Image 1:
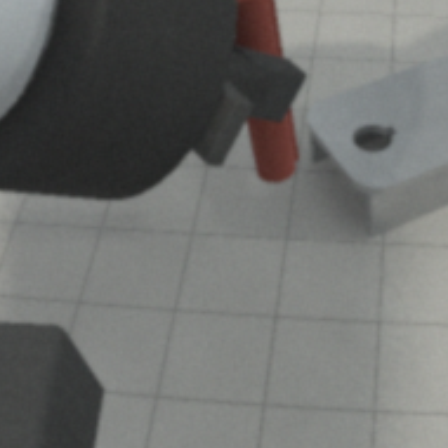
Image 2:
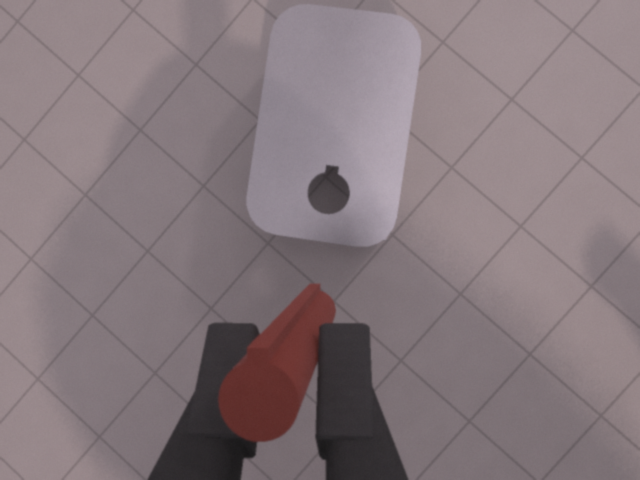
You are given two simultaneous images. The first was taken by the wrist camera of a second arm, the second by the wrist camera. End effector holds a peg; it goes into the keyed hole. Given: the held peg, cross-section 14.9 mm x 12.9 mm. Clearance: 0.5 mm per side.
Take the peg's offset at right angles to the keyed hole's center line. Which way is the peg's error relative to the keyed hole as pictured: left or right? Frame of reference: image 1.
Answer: Left
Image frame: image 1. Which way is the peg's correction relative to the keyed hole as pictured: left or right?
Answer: Right
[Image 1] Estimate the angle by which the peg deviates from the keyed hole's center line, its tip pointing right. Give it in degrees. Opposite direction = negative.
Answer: 5
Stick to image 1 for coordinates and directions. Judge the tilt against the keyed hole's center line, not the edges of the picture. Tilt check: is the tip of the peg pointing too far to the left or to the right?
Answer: right
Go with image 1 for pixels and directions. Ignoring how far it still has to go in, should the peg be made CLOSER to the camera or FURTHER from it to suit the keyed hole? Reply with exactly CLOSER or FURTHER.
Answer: FURTHER
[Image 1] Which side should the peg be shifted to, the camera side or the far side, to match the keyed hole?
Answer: The far side, 18.5 mm.
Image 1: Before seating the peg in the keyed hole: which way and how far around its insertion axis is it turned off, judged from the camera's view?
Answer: counterclockwise 9°
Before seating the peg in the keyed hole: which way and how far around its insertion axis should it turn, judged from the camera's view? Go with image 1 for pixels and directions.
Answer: clockwise 9°
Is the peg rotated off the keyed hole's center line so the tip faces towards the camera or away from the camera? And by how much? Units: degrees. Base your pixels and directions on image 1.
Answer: Towards, 1°
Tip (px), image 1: (276, 169)
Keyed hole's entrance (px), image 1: (372, 138)
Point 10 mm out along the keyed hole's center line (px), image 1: (372, 116)
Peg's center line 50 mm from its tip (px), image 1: (254, 47)
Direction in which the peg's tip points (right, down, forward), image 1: [0.07, 0.72, 0.69]
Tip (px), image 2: (315, 310)
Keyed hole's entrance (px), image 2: (328, 192)
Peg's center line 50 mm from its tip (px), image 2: (284, 360)
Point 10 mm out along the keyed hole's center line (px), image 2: (327, 189)
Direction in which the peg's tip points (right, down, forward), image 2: [0.12, -0.05, 0.99]
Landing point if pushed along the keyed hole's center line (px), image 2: (316, 308)
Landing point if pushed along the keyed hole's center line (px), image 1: (276, 179)
